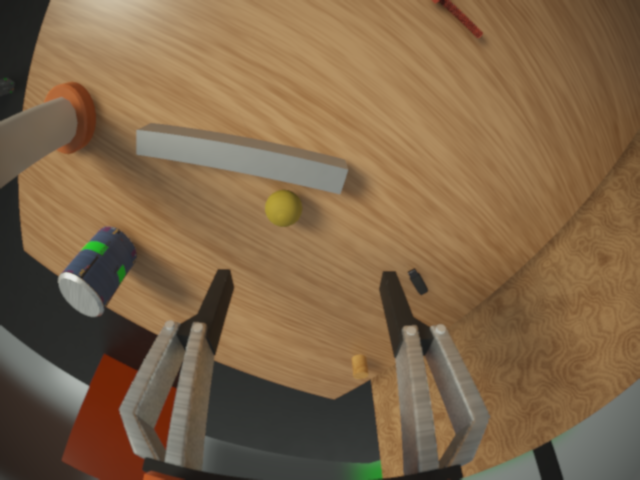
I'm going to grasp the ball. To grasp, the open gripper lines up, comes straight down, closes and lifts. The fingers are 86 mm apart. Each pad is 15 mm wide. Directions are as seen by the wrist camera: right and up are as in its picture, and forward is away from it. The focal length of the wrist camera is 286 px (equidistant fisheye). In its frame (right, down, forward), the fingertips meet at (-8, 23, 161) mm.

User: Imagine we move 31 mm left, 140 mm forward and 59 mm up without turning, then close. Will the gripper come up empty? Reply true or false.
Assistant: false
